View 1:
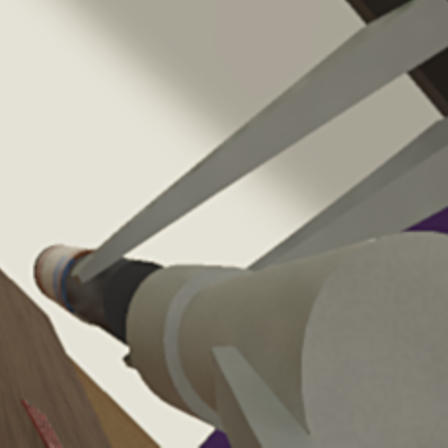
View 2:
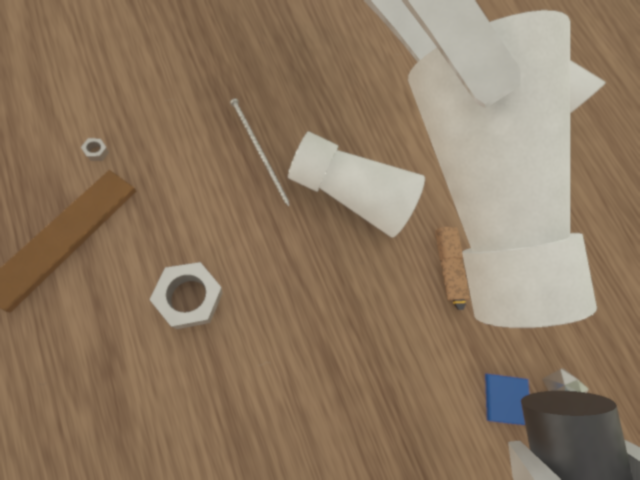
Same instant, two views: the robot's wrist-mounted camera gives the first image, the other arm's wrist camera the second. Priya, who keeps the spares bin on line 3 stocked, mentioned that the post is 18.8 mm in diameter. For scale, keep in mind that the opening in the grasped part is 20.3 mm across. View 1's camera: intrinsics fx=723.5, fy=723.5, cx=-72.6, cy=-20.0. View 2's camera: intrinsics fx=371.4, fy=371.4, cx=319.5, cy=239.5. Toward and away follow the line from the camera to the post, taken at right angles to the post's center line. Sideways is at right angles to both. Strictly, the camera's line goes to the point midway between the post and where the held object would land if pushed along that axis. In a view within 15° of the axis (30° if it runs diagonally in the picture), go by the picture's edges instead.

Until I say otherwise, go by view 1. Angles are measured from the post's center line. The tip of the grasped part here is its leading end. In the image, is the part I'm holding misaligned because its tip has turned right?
No

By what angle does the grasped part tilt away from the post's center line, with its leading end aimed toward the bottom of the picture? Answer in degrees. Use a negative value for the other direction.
1

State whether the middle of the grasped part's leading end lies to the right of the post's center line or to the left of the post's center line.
right

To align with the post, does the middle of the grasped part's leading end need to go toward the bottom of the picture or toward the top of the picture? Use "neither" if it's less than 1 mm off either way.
up
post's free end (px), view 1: [147, 306]
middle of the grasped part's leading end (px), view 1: [191, 336]
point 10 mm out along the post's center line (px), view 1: [159, 311]
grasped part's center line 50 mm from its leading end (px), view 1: [379, 384]
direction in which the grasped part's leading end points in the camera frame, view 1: [-0.12, 0.34, 0.93]
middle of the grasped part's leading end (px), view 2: [531, 311]
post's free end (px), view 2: [565, 401]
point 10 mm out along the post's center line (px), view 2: [556, 357]
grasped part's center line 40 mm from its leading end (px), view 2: [499, 147]
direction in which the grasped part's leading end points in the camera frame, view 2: [0.19, 0.98, 0.00]
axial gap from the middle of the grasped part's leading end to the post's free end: 21.2 mm
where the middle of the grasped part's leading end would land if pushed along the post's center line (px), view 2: [549, 404]
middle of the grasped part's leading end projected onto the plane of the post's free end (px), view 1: [161, 323]
